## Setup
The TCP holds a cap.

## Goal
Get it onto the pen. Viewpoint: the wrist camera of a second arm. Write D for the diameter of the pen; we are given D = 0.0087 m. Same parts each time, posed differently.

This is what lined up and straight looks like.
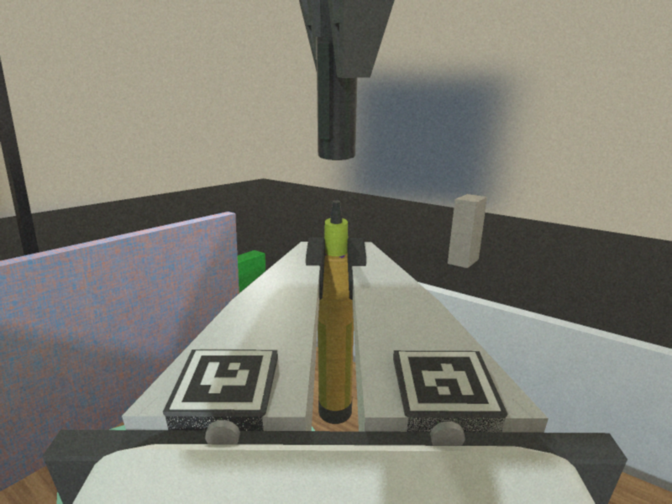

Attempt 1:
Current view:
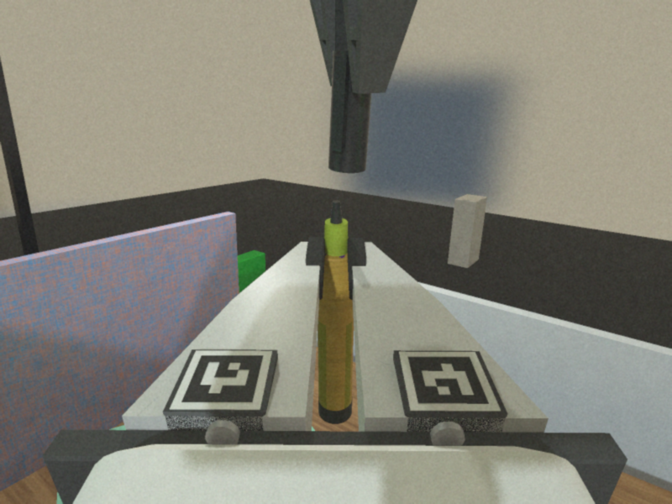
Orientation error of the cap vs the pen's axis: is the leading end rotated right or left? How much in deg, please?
left, 3°

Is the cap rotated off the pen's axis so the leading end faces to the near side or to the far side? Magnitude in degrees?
near side, 3°

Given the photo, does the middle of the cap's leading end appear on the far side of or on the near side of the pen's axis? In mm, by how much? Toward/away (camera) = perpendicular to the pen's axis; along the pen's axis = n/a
near side, 2 mm
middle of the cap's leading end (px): [347, 169]
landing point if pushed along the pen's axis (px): [346, 203]

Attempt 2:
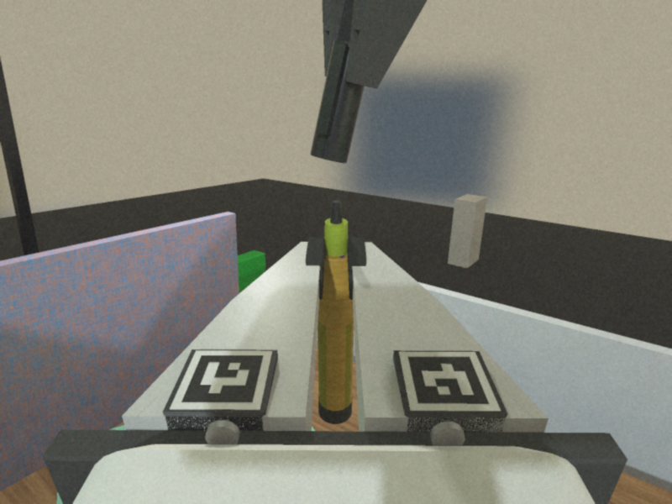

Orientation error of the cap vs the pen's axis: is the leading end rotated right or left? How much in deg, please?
left, 13°

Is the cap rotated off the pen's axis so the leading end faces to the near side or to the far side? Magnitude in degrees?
near side, 11°
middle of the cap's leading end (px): [328, 159]
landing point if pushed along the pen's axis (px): [328, 201]

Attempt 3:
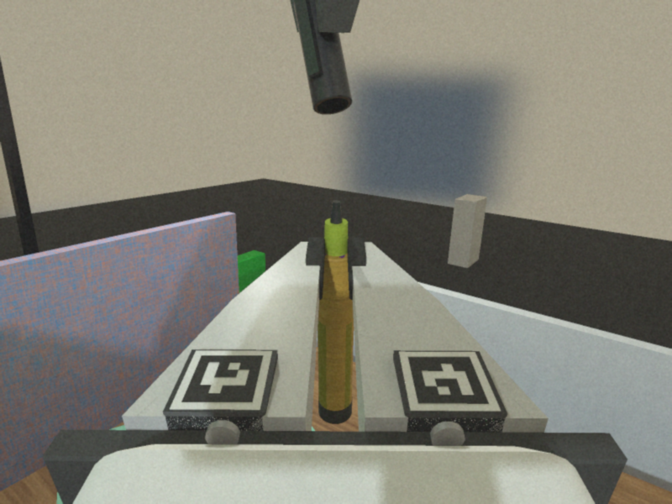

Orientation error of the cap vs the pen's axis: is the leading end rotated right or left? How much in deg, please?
right, 11°

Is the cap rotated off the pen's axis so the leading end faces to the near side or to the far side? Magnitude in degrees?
near side, 33°

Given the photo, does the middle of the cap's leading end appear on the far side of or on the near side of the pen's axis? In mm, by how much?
near side, 1 mm
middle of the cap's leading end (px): [332, 106]
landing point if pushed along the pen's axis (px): [332, 202]

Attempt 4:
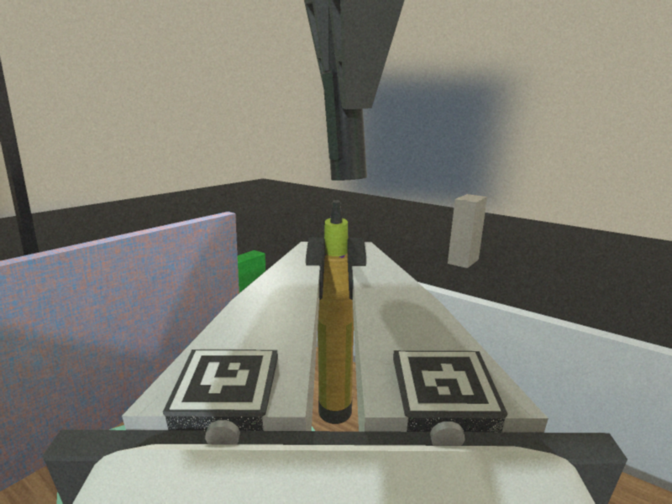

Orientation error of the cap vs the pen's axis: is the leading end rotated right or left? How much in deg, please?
right, 5°

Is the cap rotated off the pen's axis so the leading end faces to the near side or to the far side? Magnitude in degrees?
near side, 14°

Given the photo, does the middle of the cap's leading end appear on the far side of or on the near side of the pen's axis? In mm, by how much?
far side, 3 mm
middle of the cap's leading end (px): [349, 179]
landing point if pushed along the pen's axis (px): [348, 198]

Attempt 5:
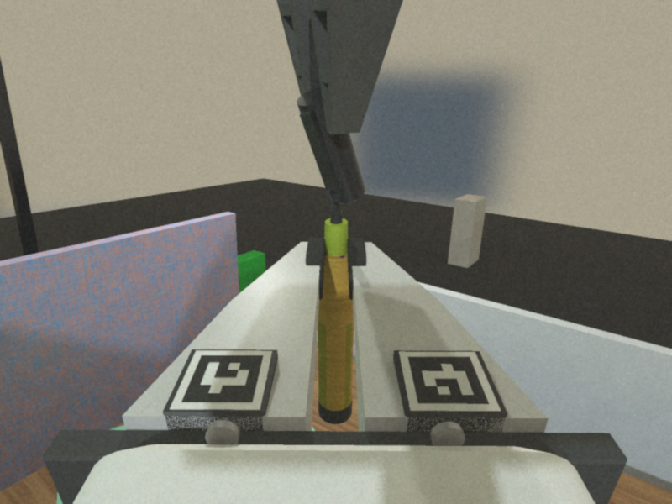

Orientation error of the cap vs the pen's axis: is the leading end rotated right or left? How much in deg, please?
right, 16°

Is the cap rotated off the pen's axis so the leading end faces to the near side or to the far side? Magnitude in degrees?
far side, 14°
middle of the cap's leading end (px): [347, 193]
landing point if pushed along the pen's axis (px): [347, 201]

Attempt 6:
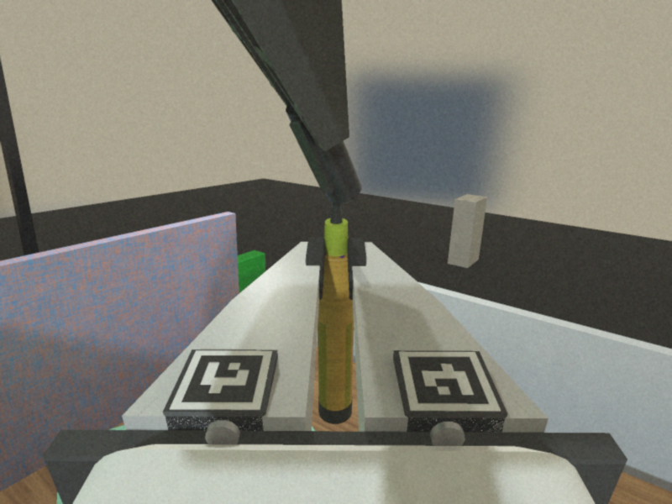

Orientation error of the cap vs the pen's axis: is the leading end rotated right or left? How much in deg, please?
right, 20°

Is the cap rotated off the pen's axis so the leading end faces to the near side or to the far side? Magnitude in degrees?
far side, 20°

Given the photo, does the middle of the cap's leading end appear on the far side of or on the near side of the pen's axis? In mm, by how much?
far side, 1 mm
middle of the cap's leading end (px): [344, 192]
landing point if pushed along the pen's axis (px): [344, 200]

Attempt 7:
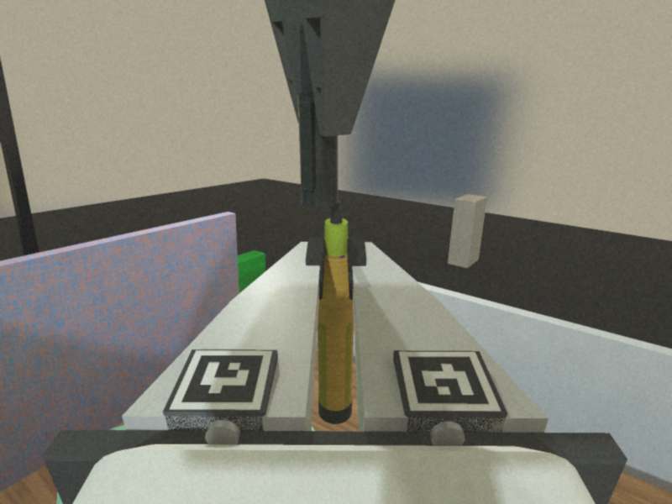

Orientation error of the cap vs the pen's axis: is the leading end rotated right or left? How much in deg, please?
0°

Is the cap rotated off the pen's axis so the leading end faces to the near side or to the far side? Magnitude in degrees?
0°

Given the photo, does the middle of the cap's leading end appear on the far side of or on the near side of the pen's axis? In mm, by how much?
near side, 2 mm
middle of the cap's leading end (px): [319, 203]
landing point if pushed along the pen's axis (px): [319, 203]
